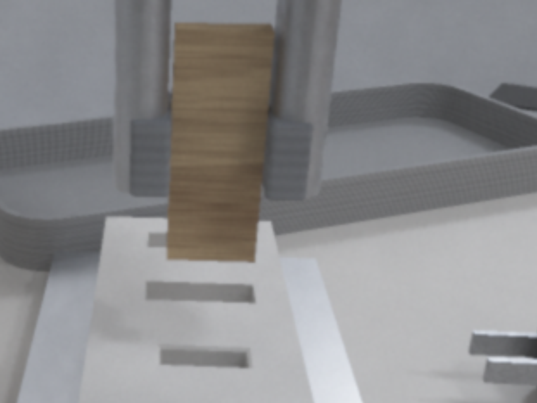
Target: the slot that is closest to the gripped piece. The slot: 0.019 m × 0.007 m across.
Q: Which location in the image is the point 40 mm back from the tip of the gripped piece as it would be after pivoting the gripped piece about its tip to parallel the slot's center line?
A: [222, 60]
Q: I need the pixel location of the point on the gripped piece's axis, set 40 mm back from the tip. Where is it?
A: [221, 60]
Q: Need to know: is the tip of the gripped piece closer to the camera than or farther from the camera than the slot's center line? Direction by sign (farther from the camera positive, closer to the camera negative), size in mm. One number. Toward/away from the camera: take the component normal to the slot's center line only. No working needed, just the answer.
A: -0.5
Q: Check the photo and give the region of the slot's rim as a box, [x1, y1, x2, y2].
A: [160, 345, 249, 366]
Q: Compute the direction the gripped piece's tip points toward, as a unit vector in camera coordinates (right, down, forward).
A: [0.00, 0.89, 0.45]
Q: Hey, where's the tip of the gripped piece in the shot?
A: [210, 255]
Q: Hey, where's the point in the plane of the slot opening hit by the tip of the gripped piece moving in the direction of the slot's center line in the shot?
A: [203, 357]
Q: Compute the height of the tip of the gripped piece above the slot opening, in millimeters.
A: 24.5 mm
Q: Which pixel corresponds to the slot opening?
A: [203, 356]
